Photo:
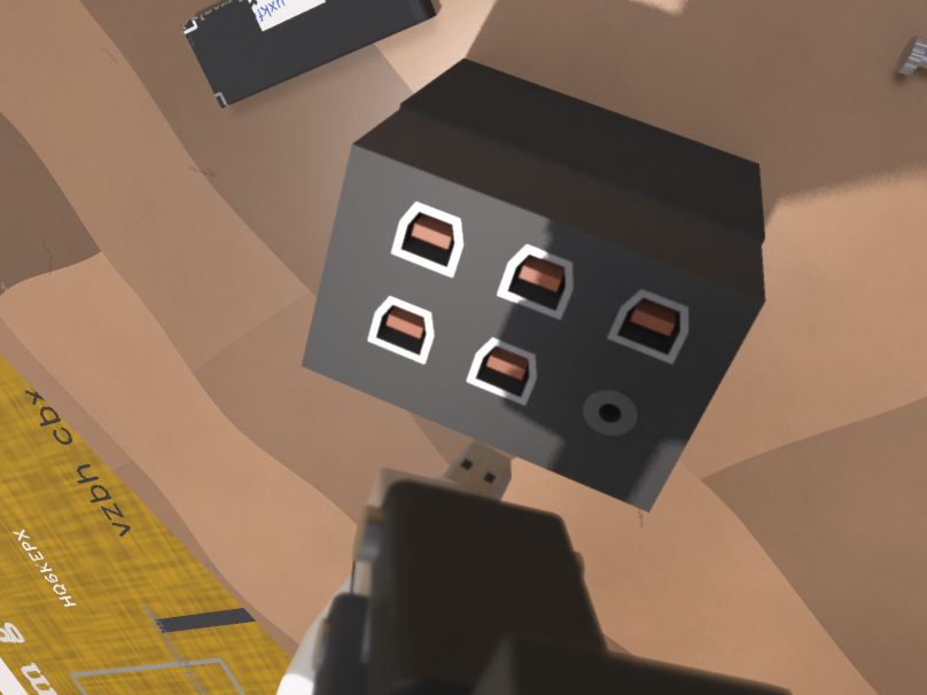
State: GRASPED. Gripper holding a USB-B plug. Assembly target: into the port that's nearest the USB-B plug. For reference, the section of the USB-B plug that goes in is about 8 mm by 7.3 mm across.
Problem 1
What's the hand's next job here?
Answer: Tilt the USB-B plug's tail end 7.9° right, pivoting on its tip. Turn it 2.5° counterclockwise, as seen from its tail end. Move the USB-B plug 3.2 mm left and 2.0 mm away from the camera. Then slide it straight in.
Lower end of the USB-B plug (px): (485, 466)
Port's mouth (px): (504, 370)
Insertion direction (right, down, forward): [0.30, -0.44, 0.85]
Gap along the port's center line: 27.9 mm
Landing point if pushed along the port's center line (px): (526, 368)
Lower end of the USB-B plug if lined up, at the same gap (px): (460, 467)
